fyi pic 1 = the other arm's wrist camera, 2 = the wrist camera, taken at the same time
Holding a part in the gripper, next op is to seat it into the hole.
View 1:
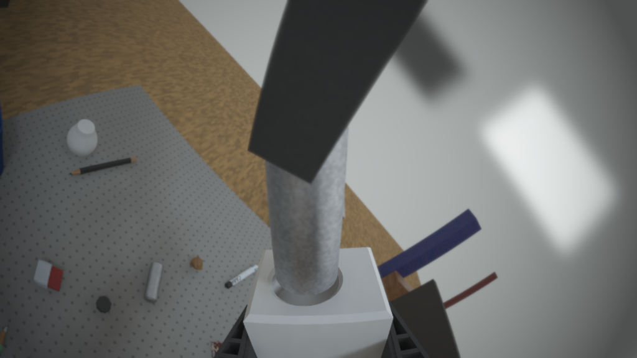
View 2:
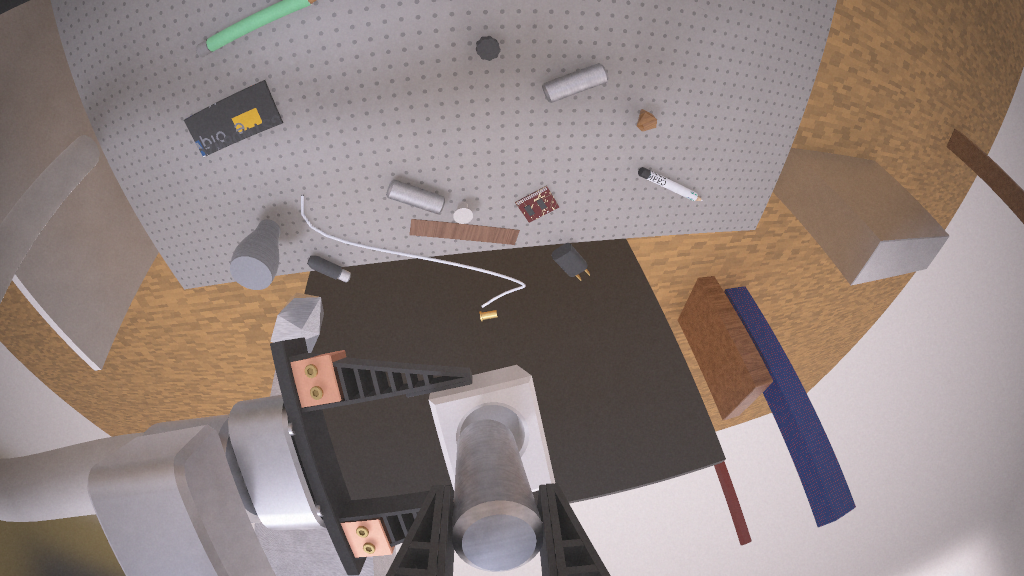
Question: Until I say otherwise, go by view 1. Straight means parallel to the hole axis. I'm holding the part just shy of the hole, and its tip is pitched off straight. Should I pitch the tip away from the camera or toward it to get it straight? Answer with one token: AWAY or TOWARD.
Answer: TOWARD
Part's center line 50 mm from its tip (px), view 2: (497, 531)
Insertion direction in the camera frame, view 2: [-0.16, 0.07, 0.99]
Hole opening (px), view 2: (493, 437)
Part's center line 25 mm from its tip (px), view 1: (305, 205)

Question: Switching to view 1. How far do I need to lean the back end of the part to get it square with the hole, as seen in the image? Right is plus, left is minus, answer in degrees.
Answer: -2°

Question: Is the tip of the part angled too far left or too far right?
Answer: Too far left
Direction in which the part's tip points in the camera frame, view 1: [-0.02, 0.92, 0.40]
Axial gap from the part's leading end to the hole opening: 3 mm
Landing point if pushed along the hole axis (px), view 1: (306, 283)
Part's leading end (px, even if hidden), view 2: (486, 444)

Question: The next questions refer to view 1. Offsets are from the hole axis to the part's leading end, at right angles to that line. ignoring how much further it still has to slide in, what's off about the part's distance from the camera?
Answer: it's too close
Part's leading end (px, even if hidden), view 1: (306, 276)
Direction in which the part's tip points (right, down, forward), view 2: [-0.11, 0.01, 0.99]
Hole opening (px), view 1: (305, 277)
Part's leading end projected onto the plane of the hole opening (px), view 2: (485, 441)

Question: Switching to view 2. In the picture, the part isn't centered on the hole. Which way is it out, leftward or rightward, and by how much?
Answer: Leftward, 3 mm

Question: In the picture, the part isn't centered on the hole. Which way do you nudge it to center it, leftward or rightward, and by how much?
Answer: Rightward, 3 mm
